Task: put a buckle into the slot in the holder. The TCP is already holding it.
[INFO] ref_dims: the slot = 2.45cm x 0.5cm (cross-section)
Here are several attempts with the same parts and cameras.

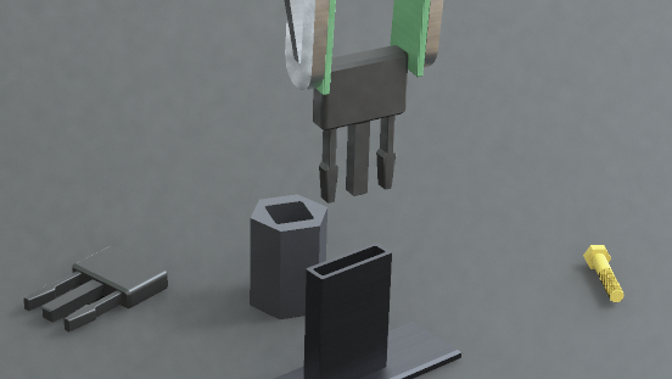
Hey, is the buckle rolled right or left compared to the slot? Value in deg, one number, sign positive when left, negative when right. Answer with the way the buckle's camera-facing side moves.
10

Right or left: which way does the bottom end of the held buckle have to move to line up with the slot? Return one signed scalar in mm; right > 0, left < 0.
-1.3

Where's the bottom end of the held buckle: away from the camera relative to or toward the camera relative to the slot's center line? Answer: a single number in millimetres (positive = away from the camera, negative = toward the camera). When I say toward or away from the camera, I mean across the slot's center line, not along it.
2.4

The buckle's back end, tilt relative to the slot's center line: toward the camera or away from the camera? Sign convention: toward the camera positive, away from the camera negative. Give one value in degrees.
0

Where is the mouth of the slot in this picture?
(349, 260)

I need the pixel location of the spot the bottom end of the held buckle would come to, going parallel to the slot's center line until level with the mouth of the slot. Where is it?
(354, 256)

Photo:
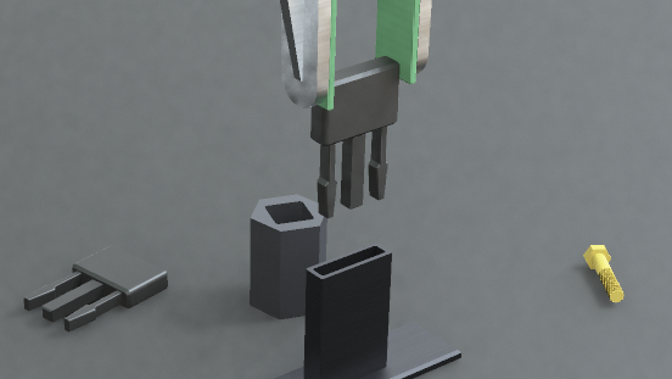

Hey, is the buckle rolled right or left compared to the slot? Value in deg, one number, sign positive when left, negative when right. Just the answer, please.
0

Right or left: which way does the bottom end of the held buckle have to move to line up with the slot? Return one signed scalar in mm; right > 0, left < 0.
0.0

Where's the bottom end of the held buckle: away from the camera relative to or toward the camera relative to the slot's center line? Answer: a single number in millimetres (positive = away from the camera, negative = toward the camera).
0.0

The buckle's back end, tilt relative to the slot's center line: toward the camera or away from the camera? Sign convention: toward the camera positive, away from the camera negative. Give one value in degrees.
0

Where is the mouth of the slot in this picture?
(349, 260)

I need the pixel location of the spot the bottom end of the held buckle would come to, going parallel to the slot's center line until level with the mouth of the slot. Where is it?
(349, 260)

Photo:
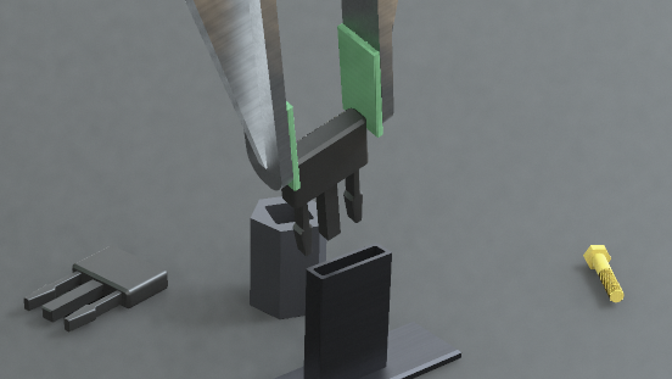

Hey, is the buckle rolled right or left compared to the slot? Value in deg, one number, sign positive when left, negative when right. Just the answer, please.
0

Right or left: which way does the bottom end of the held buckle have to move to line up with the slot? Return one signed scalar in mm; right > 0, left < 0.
6.1

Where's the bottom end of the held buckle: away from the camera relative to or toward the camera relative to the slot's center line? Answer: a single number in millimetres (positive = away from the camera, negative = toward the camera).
5.7

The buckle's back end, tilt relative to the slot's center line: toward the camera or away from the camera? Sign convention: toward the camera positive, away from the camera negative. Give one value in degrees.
22

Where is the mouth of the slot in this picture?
(349, 260)

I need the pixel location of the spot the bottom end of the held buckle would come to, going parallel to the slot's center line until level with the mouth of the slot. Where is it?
(329, 250)

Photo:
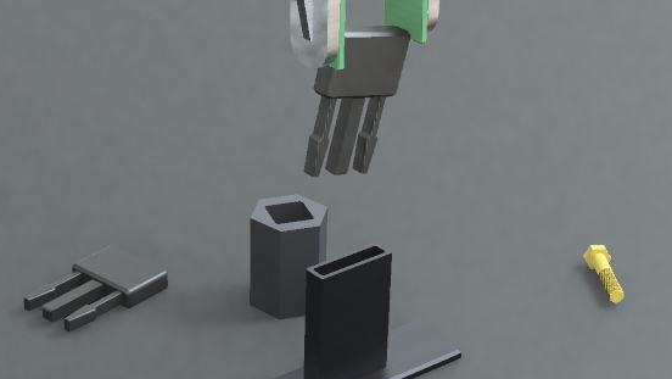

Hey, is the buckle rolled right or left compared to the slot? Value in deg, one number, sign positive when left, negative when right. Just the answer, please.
-2

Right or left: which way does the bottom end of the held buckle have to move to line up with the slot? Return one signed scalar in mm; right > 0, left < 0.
4.9

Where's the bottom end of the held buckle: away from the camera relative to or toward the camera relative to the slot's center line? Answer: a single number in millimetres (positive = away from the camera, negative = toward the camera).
-4.0

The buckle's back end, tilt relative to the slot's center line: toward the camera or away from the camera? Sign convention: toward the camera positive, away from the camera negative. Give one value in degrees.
-9

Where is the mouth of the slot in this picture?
(349, 260)

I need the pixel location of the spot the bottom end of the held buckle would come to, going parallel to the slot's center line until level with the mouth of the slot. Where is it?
(332, 266)

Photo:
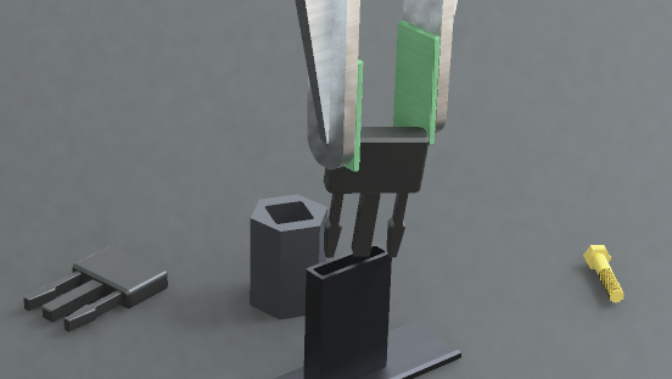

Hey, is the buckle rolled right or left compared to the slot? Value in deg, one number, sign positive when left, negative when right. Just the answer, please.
28

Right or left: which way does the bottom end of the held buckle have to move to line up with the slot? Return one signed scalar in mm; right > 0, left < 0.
-3.1

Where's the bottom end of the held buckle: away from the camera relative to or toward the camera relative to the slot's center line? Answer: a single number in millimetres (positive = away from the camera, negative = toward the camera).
2.5

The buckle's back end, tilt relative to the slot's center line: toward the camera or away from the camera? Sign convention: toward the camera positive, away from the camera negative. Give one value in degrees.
8

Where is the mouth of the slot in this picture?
(349, 260)

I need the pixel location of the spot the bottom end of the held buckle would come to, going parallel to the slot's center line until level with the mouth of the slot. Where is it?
(360, 256)

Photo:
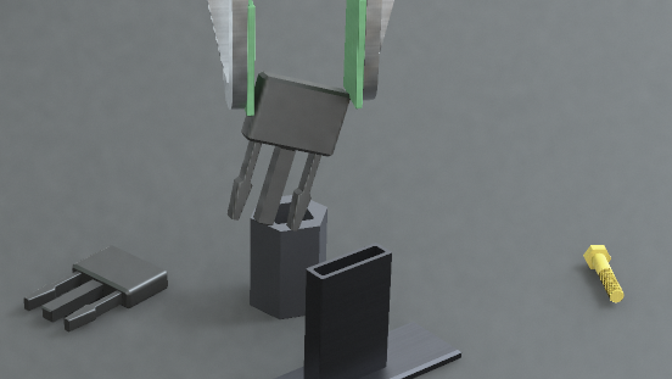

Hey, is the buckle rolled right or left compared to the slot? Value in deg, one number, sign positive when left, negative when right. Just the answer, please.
19

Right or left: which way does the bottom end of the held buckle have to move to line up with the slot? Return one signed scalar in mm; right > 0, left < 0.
25.8

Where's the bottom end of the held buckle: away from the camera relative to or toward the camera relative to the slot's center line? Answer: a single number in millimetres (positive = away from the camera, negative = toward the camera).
-5.5

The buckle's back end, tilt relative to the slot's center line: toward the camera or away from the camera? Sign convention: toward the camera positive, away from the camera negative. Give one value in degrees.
-13

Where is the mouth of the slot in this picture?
(349, 260)

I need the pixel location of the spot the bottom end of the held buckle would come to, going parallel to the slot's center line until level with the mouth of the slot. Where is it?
(262, 267)

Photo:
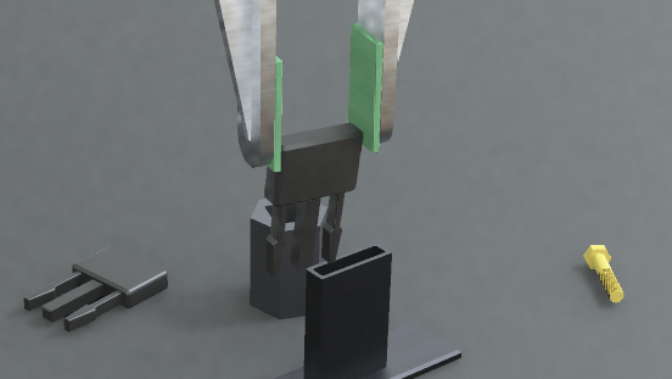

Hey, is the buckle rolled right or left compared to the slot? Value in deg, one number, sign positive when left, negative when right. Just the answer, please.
6

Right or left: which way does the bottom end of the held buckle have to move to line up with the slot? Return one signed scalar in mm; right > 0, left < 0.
14.3

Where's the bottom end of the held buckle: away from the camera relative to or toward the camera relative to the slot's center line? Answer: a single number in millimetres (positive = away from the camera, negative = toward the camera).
-12.7

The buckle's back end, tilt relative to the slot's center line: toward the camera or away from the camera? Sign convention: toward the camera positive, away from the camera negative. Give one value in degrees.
2

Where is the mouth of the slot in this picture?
(349, 260)

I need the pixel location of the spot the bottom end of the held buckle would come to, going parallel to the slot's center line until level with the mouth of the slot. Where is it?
(300, 280)

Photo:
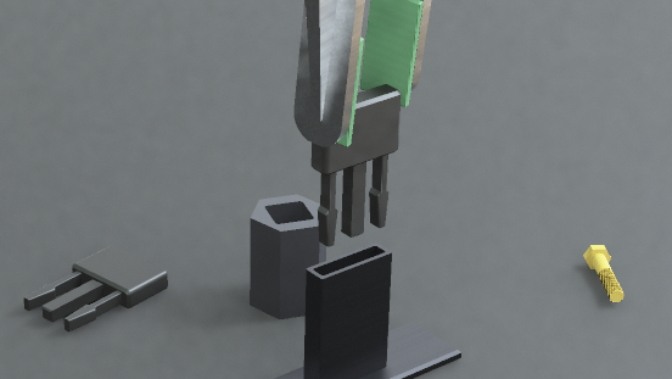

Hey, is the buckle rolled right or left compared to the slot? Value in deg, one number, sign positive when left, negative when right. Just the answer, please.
0

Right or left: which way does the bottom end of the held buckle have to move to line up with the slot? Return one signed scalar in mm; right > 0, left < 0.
-0.5

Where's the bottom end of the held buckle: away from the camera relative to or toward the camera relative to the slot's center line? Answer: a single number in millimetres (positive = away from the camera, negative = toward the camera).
-5.9

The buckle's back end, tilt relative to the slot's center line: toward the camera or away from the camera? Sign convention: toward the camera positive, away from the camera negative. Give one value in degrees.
0

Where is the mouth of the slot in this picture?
(349, 260)

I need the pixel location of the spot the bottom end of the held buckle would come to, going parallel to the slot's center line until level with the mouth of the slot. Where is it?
(350, 270)
